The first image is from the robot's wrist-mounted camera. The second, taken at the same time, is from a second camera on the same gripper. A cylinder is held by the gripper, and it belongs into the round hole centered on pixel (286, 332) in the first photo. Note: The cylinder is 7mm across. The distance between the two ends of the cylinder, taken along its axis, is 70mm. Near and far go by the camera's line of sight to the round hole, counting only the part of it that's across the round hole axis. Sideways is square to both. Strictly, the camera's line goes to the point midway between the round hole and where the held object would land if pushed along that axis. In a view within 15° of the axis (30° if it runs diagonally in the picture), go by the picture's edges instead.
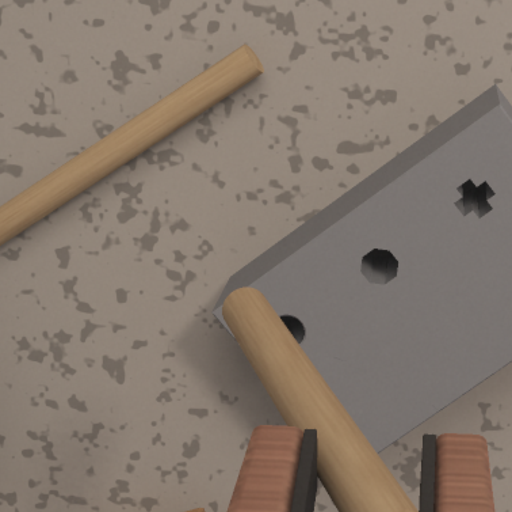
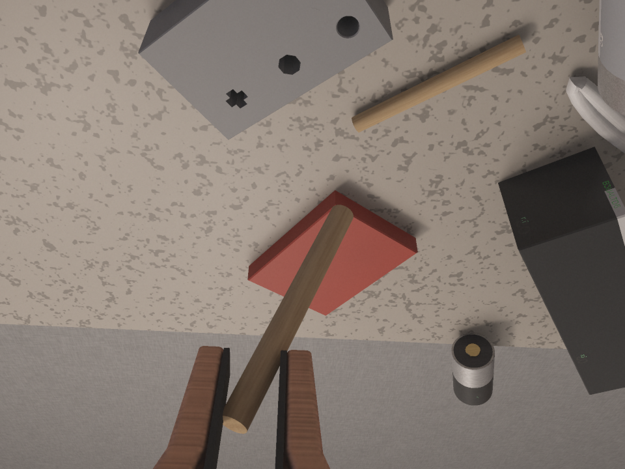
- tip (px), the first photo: (244, 308)
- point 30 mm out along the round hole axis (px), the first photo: (265, 395)
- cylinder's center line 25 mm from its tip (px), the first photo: (285, 371)
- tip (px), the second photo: (342, 213)
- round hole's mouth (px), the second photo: (348, 26)
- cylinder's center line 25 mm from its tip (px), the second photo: (310, 275)
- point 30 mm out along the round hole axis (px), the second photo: (351, 79)
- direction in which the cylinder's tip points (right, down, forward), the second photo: [0.38, -0.69, 0.62]
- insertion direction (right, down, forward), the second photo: [0.01, -0.75, 0.66]
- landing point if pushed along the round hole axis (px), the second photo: (337, 97)
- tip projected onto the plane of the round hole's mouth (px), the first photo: (291, 204)
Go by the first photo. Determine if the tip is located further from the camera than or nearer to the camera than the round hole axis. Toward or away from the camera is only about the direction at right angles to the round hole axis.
nearer
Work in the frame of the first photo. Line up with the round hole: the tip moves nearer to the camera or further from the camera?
further
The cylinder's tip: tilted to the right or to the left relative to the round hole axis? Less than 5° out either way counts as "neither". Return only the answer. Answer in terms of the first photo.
left
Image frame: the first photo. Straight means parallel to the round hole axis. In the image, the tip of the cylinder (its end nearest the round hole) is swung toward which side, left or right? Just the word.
left
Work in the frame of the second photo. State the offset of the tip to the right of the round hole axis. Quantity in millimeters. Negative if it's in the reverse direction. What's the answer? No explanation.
-4.8
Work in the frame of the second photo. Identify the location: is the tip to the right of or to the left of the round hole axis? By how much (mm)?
4.8 mm left
